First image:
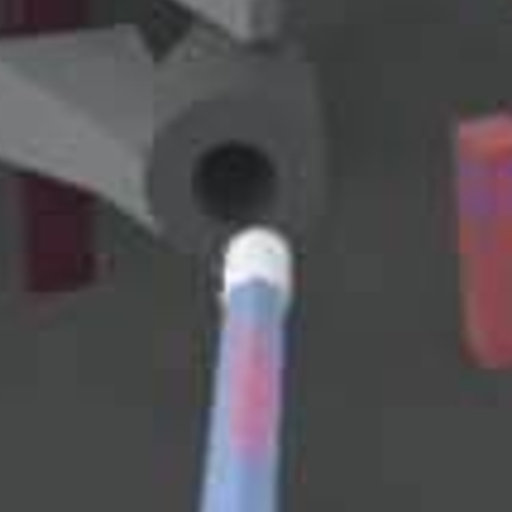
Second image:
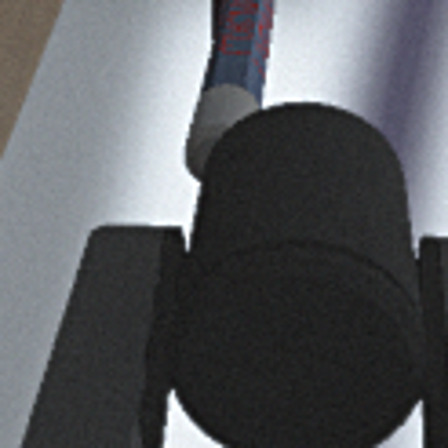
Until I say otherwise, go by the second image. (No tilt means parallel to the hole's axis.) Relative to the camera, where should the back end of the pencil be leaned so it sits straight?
Toward the camera
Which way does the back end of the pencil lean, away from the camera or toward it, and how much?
Away from the camera, 2 degrees.
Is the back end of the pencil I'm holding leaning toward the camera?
No.
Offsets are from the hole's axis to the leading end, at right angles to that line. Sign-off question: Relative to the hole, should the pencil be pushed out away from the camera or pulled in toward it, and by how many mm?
Out away from the camera, 2.7 mm
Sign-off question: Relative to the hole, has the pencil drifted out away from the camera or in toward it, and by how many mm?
In toward the camera, 2.7 mm
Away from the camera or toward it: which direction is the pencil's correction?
Away from the camera.
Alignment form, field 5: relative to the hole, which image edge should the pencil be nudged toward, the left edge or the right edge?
Right edge
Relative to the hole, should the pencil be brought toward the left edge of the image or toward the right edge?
It should be brought toward the right edge.
